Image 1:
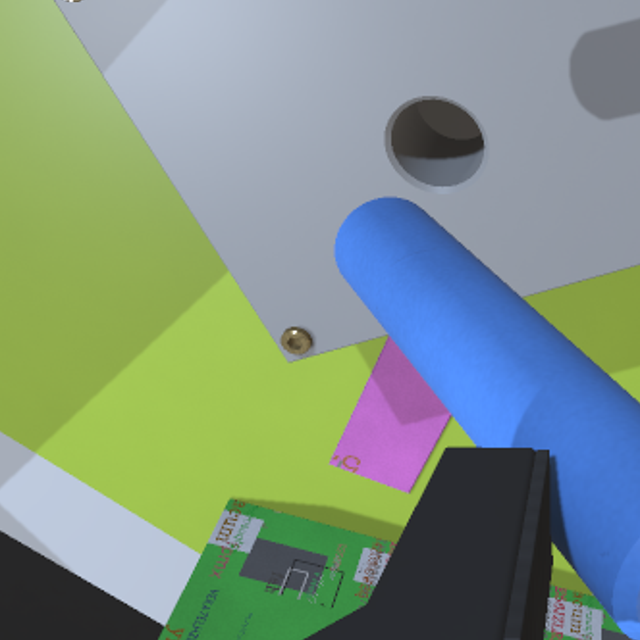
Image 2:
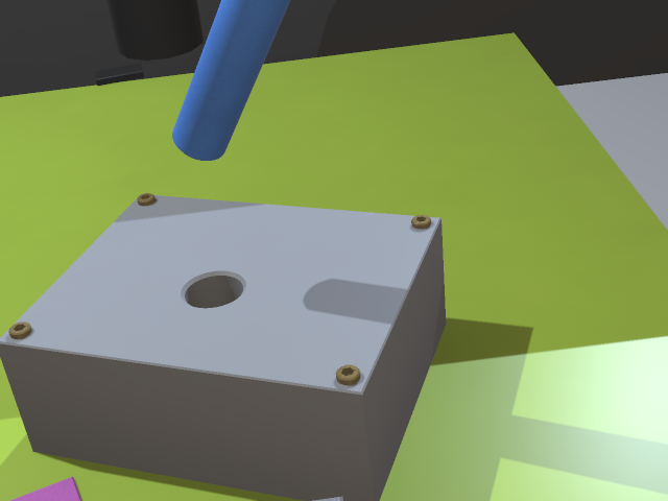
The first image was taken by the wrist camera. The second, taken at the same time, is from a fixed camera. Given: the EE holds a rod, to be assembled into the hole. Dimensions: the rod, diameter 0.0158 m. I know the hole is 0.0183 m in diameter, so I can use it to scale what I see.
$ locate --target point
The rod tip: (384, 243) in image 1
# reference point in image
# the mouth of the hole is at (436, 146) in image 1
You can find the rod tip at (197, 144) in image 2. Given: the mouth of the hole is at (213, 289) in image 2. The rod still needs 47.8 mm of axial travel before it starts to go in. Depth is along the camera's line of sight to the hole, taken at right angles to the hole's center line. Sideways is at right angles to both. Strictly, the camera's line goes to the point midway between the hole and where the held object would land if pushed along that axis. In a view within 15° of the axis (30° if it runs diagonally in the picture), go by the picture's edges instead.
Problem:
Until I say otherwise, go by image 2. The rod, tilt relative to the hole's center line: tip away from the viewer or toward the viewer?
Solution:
Away
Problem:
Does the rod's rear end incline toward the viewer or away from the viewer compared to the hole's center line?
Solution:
Toward
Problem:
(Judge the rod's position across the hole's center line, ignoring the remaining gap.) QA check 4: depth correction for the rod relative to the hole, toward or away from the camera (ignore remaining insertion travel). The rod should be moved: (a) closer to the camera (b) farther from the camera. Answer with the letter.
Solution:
a
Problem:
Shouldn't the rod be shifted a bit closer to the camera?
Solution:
Yes
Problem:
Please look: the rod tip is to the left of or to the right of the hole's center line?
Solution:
Right
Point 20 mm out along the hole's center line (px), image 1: (417, 190)
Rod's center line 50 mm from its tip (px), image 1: (522, 390)
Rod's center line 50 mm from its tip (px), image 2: (254, 3)
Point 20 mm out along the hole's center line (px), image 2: (202, 233)
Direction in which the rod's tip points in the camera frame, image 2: [-0.38, 0.64, 0.67]
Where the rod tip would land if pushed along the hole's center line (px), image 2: (223, 283)
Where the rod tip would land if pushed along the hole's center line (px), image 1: (437, 126)
